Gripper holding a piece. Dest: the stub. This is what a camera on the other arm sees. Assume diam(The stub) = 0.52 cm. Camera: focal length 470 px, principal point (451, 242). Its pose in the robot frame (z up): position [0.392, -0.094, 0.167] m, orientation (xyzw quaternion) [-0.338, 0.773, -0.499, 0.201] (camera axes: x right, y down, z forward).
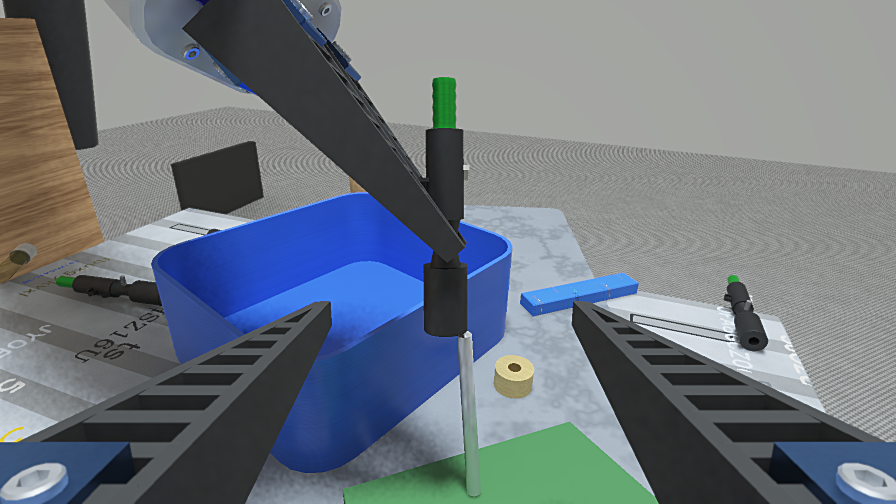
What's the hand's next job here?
Tilt the piece's rear end 3° left and 4° to the near side, pivoting on its leading end. Shift the piece 6.1 mm right and 4.3 mm to the far side. Then slide it straight on.

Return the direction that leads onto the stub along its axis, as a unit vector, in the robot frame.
[-0.23, 0.10, -0.97]

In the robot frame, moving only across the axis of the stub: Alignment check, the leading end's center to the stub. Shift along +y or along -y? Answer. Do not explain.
-y

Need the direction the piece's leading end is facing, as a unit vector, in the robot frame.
[-0.24, 0.18, -0.95]

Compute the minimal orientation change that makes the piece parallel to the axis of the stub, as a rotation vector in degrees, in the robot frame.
[-5, 0, 1]

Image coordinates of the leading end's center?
(445, 330)

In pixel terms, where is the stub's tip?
(464, 332)

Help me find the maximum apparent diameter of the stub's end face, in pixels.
10 px

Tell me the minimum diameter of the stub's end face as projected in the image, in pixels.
4 px

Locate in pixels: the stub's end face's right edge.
(469, 332)

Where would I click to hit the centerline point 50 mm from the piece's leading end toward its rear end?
(444, 179)

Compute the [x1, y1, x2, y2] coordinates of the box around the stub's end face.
[459, 330, 469, 334]

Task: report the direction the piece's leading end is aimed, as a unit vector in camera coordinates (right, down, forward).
[0.00, 0.99, 0.13]

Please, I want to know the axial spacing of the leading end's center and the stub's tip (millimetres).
3.0 mm

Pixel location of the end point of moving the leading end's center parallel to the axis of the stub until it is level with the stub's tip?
(446, 338)
